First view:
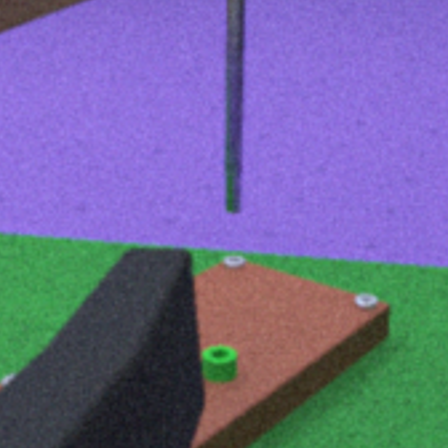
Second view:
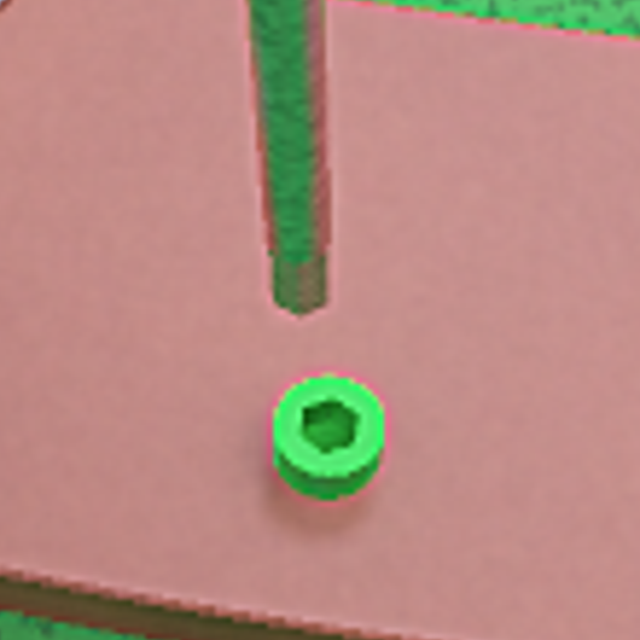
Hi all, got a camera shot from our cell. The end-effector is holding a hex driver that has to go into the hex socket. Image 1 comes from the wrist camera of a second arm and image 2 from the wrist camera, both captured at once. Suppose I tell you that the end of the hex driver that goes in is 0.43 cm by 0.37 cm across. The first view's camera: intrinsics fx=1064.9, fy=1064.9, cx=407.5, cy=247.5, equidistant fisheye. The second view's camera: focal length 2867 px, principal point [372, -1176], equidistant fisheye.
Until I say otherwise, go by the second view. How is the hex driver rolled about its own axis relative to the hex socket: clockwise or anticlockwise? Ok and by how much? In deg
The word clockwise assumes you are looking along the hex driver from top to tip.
Unclear from this view: somewhere between 12 degrees clockwise and 16 degrees anticlockwise. I'd look again from closer, or from another side.

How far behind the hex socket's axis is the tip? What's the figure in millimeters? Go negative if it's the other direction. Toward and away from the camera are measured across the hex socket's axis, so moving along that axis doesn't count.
-5.9

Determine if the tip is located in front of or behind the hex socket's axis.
in front

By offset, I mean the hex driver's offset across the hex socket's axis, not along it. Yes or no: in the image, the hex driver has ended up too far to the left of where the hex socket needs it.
Yes

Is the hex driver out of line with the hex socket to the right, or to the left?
left

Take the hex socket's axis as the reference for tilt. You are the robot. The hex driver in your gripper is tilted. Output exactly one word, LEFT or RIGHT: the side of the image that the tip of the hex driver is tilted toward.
RIGHT

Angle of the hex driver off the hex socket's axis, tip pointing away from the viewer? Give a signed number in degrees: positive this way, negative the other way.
1
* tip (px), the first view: [233, 211]
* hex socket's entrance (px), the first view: [219, 354]
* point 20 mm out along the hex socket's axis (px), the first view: [219, 284]
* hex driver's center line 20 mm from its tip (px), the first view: [233, 132]
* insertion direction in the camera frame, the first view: [-0.07, 0.92, 0.39]
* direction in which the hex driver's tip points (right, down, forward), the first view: [-0.07, 0.90, 0.43]
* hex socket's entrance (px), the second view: [329, 425]
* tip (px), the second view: [301, 290]
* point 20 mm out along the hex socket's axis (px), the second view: [338, 334]
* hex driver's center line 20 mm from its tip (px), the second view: [294, 170]
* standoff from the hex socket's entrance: 41.7 mm
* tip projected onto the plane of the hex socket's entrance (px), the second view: [288, 490]
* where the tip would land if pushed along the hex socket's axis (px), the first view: [233, 364]
